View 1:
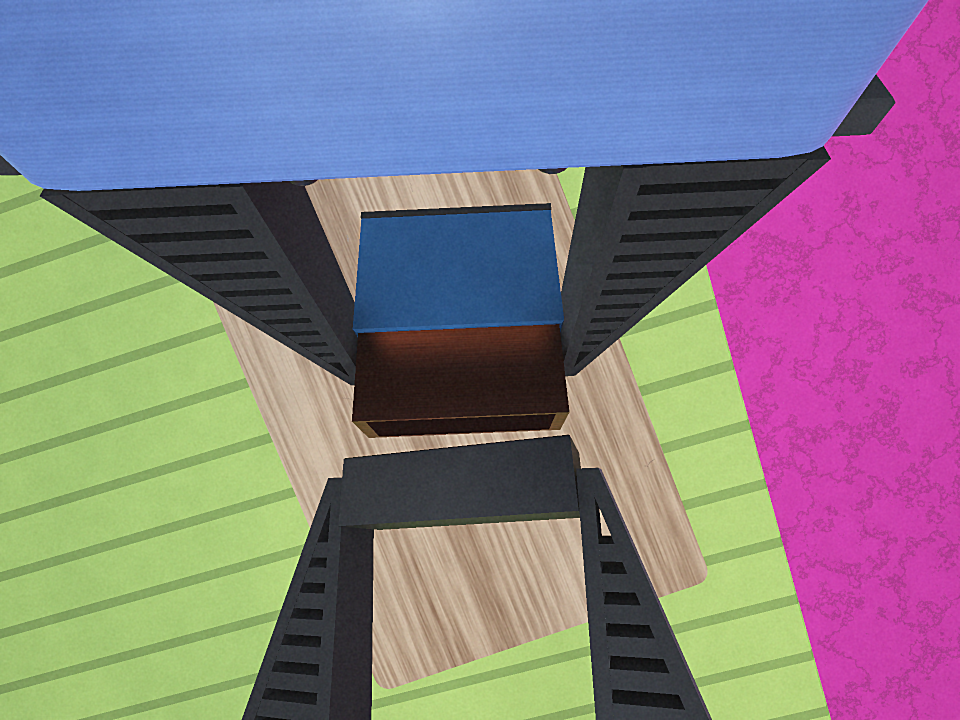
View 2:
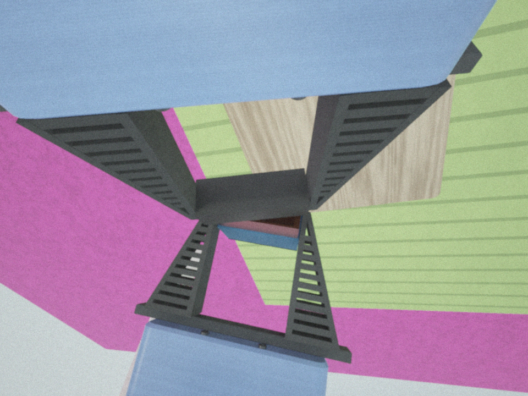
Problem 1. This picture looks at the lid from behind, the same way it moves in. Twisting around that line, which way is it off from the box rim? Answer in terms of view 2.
Counterclockwise.
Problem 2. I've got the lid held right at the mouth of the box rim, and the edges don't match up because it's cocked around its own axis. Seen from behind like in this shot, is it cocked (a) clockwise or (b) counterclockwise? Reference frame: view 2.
b
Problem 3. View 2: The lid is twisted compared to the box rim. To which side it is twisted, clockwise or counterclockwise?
Counterclockwise
